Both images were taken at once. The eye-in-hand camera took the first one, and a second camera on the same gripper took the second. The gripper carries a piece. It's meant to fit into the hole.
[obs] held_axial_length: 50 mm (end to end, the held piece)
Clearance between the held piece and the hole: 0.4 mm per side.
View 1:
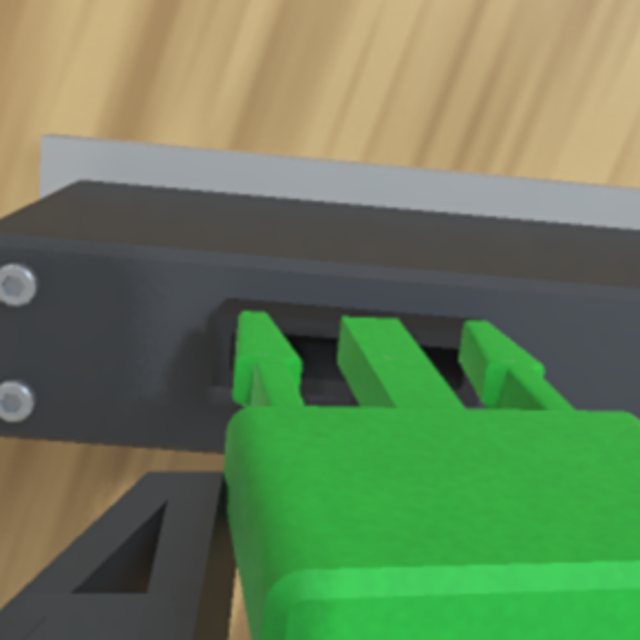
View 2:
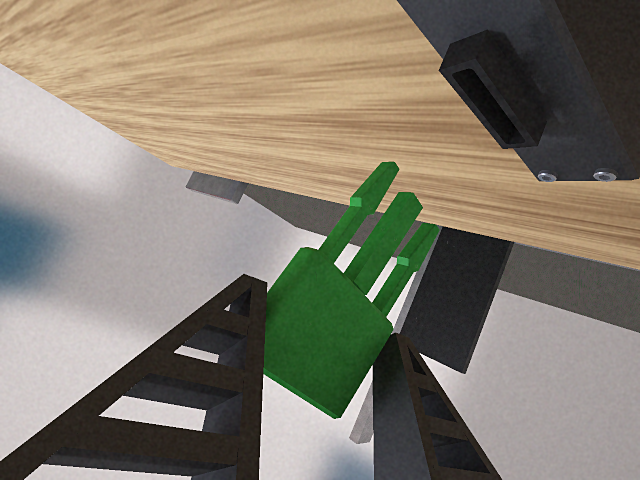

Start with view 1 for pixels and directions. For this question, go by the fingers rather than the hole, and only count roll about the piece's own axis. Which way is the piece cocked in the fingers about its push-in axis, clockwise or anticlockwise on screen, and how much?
clockwise, 7.4°
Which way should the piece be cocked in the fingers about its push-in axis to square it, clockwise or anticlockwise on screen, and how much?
anticlockwise, 7.4°
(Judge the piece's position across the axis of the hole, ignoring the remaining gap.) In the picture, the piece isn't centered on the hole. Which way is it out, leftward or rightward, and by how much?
Rightward, 1 mm
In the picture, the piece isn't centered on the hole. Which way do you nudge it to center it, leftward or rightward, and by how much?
Leftward, 1 mm
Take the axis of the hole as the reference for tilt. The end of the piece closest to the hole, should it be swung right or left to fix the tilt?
It should be swung right.
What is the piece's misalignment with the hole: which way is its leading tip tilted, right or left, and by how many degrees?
Left, 14.4 degrees
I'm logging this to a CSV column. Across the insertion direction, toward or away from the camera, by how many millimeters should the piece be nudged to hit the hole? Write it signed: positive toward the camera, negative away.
-10
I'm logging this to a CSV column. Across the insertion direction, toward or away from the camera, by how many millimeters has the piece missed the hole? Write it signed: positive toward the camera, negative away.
10
